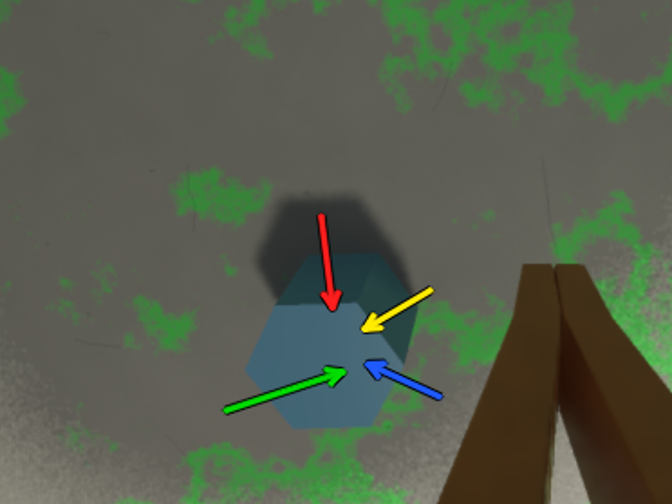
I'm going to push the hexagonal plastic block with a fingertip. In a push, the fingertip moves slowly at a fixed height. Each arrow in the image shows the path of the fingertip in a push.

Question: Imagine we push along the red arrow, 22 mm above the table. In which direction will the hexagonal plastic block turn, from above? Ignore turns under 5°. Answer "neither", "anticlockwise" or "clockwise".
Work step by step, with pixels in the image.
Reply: The push goes from (321, 216) to (332, 307).
In the image, it goes mostly down.
The center of mass is at (337, 336).
The push's line passes through the center of mass.
Pushing down, through the center of mass, slides it with almost no turn.
Answer: neither
